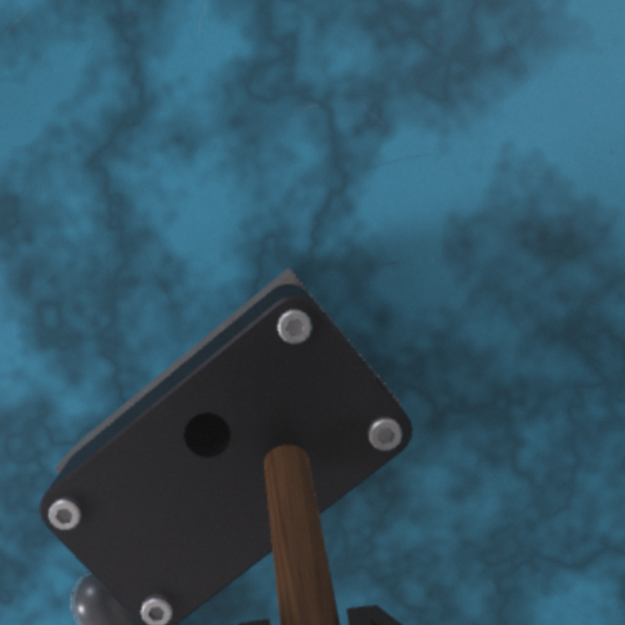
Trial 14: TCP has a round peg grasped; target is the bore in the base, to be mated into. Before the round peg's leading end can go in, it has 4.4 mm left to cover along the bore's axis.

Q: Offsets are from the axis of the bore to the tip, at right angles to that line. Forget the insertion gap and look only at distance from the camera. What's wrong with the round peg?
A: Too far from the camera.

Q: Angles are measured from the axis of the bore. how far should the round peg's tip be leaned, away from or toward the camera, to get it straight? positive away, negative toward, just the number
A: +21°

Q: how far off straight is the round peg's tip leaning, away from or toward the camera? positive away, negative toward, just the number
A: -21°
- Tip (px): [286, 462]
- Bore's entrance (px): [207, 435]
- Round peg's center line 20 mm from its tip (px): [299, 549]
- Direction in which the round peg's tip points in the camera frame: [-0.04, -0.52, 0.86]
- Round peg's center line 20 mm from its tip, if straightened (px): [293, 511]
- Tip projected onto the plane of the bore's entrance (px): [285, 453]
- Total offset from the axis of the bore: 15 mm
